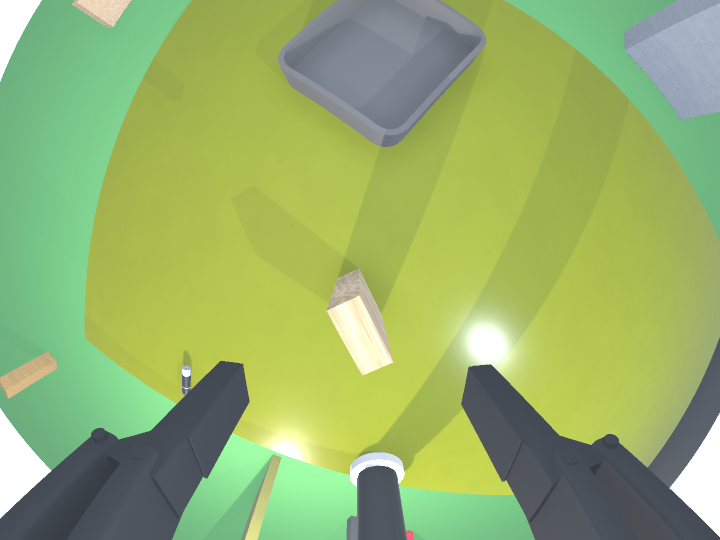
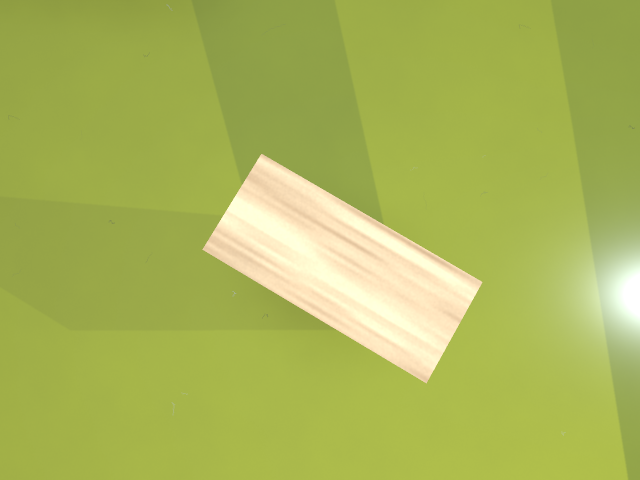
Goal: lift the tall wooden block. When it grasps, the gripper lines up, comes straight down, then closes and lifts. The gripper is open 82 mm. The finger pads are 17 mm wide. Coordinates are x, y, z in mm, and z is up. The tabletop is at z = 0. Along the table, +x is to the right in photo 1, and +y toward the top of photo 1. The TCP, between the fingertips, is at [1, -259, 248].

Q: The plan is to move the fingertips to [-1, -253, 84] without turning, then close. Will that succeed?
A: No.

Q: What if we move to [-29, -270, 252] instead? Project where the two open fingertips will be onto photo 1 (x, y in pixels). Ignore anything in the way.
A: [184, 401] and [386, 421]

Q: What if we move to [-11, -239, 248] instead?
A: [208, 331] and [439, 338]
